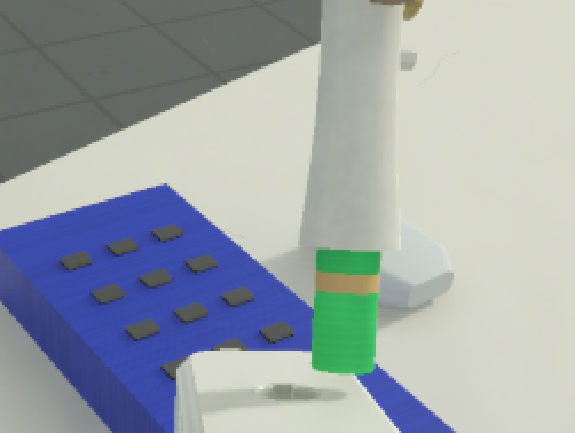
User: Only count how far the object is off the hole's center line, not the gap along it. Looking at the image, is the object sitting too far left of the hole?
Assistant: No

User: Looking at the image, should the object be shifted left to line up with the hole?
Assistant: Yes
